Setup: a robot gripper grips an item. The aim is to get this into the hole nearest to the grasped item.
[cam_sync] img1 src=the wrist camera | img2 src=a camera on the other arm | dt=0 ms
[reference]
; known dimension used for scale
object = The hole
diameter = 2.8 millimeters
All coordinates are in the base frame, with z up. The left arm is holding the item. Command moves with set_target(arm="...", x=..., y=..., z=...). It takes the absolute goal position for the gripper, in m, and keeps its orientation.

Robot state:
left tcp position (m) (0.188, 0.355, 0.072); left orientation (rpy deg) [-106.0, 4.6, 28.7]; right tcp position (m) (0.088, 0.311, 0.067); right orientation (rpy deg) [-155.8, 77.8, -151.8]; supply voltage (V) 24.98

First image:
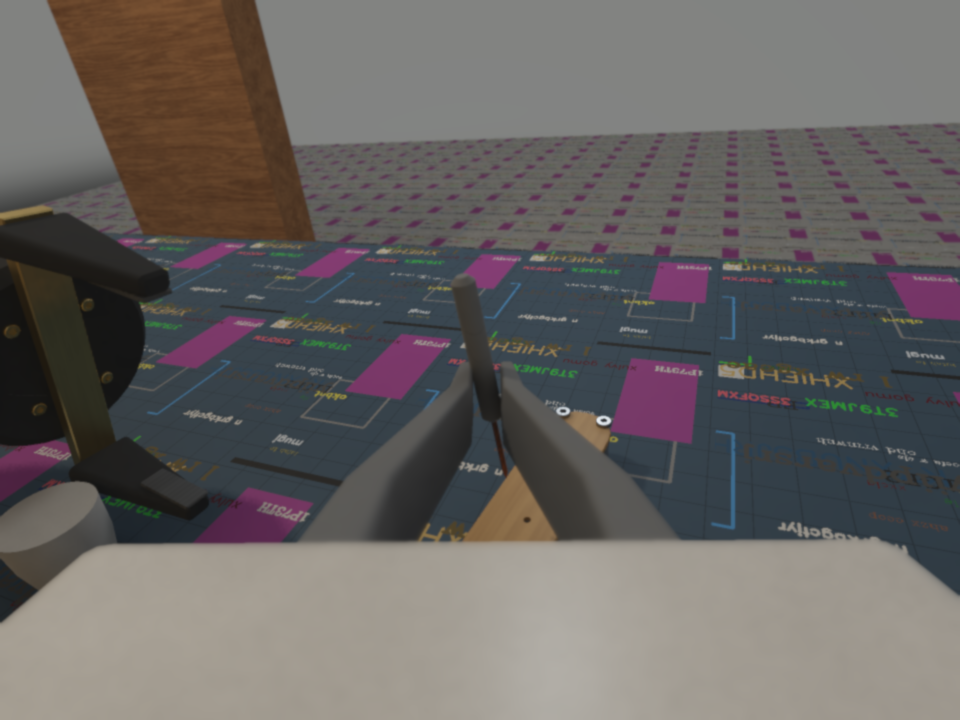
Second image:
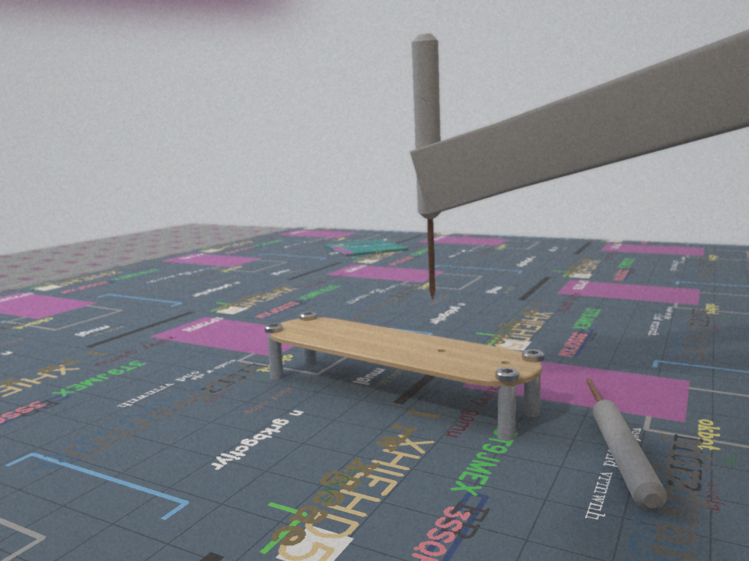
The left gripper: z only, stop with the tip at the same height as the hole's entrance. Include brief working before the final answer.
Now at (0.188, 0.355, 0.072)
Move by (0.000, 0.000, -0.018)
x: 0.188 + 0.000 = 0.188
y: 0.355 + 0.000 = 0.355
z: 0.072 - 0.018 = 0.054
So: set_target(arm="left", x=0.188, y=0.355, z=0.054)
